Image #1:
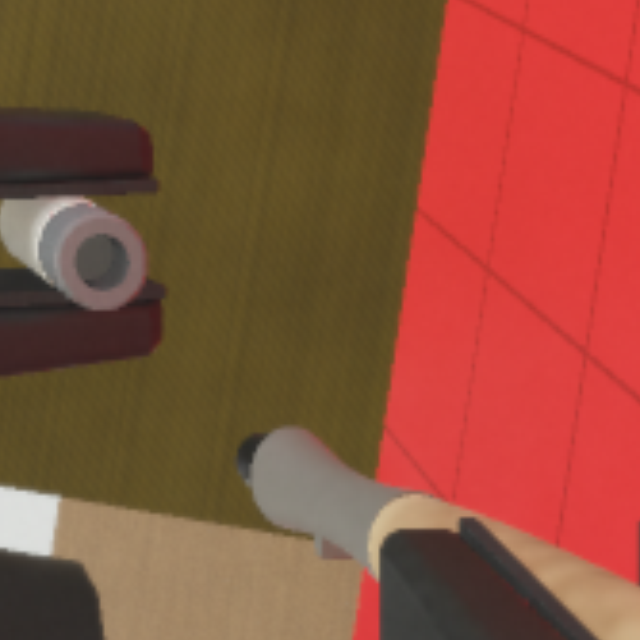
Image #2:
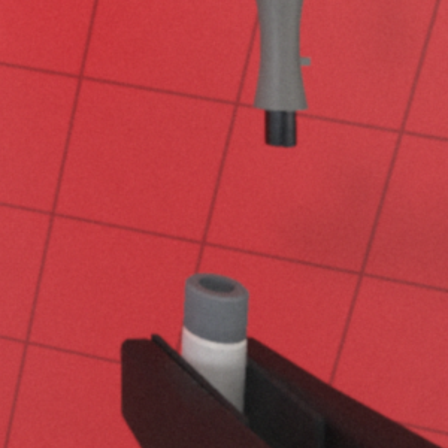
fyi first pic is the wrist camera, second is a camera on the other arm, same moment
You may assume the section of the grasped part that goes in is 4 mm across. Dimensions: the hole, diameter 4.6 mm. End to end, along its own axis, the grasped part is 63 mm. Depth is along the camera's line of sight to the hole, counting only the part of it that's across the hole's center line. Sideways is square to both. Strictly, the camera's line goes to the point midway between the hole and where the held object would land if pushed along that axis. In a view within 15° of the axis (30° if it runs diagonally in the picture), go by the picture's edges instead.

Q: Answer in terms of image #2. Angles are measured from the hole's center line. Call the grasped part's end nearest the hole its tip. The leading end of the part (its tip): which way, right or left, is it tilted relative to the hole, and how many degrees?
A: Right, 3°
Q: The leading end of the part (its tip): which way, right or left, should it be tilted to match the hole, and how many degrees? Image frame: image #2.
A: Left, 3°
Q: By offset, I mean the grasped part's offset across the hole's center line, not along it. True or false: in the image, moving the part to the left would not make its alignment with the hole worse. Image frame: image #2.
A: True
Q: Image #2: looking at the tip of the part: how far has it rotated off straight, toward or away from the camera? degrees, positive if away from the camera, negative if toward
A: -5°
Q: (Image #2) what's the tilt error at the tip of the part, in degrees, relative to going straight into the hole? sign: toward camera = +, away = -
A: +5°
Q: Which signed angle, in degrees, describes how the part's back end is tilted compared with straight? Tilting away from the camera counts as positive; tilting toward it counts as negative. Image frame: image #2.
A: +5°
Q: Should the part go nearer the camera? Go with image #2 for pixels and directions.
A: Yes
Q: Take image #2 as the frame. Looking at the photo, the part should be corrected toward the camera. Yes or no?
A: Yes
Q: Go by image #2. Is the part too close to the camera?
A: No.
